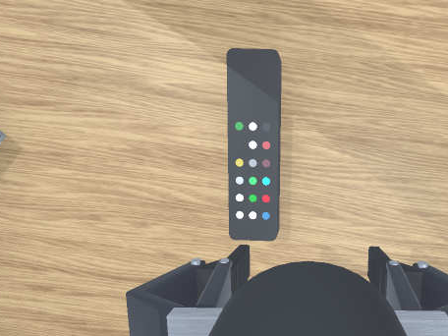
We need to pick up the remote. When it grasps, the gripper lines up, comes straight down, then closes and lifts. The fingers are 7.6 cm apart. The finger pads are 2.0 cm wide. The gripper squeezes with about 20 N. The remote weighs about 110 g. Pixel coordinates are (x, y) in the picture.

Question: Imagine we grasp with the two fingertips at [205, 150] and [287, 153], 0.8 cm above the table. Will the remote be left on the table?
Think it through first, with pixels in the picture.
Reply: Way in: clear.
The fingers overlap it by 1.0 cm from their tips.
Width at the pads: 4.4 cm
Once gripped, the pads press on it head-on.
Weight: about 110 g
Center of mass: [255, 149], 0.3 cm horizontally from the middle of where it's gripped
The pads can hold that.
Answer: No.
